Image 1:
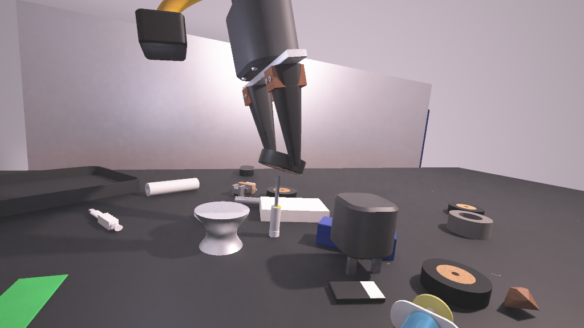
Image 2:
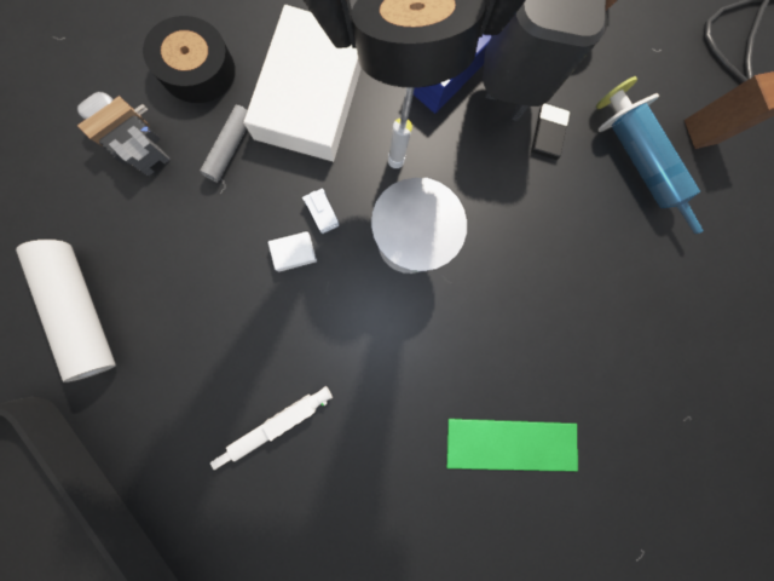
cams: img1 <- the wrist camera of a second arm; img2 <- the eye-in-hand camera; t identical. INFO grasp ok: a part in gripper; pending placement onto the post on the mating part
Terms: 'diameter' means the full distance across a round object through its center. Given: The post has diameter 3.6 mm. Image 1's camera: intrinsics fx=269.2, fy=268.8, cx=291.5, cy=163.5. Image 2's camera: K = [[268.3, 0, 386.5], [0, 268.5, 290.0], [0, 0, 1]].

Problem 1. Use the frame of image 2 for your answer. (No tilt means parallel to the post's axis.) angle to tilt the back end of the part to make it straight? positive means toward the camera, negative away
+15°
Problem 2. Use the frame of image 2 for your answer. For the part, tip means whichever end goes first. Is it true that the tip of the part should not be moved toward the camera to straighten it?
Yes
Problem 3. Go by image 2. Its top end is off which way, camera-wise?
Away from the camera.
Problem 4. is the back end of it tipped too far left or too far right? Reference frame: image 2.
left
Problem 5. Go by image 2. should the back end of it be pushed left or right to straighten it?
right
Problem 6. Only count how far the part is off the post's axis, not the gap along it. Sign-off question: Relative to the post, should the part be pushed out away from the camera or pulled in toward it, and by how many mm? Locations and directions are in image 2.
In toward the camera, 1 mm
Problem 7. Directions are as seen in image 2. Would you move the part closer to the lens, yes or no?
Yes
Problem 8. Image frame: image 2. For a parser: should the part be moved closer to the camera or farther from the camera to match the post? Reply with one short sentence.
It should be moved closer to the camera.
